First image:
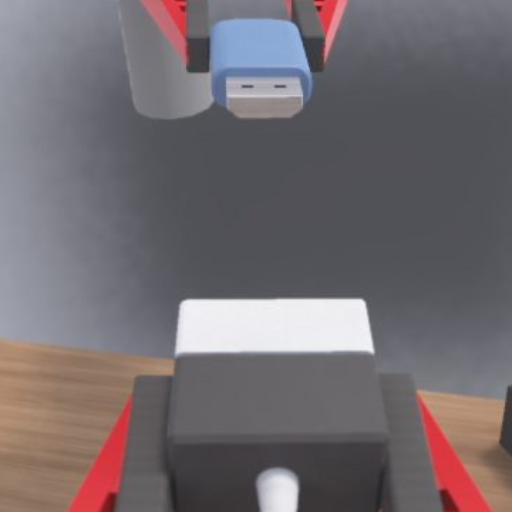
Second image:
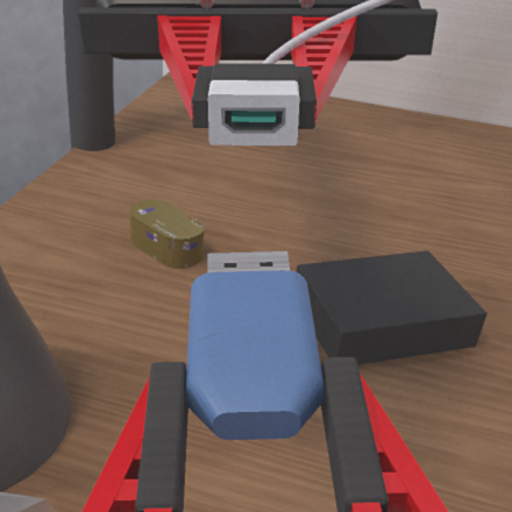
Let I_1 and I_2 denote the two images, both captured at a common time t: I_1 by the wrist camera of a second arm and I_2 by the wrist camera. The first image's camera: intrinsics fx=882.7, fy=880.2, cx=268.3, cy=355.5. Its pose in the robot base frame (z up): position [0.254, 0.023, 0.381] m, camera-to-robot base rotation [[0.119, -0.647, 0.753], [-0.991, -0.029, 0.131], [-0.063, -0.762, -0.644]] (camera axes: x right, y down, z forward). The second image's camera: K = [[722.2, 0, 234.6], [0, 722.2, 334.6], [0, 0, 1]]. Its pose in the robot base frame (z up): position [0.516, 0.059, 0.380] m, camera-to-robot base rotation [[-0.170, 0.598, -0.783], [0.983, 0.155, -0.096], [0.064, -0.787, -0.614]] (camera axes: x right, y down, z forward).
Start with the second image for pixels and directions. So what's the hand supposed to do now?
Swing the gripped HDMI connector's tail end 3 degrees to the left, pivoting on its tip. Shift the gripped HDMI connector 0.0015 m away from the viewer. Then guide it straight in.
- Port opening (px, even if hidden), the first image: [272, 342]
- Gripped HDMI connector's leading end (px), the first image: [265, 107]
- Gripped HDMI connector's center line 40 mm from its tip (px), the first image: [253, 32]
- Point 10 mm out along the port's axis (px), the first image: [270, 296]
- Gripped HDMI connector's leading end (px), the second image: [247, 262]
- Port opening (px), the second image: [253, 120]
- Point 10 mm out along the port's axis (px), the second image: [252, 136]
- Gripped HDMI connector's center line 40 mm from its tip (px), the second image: [256, 423]
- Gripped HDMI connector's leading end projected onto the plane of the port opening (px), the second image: [252, 114]
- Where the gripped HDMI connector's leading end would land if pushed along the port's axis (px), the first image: [273, 332]

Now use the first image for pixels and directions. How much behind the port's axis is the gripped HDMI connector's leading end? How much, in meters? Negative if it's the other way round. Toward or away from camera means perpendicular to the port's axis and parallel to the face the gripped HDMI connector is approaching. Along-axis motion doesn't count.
-0.0015

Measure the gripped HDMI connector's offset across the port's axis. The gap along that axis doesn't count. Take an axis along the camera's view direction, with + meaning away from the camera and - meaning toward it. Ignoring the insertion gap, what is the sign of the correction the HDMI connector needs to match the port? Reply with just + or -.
+
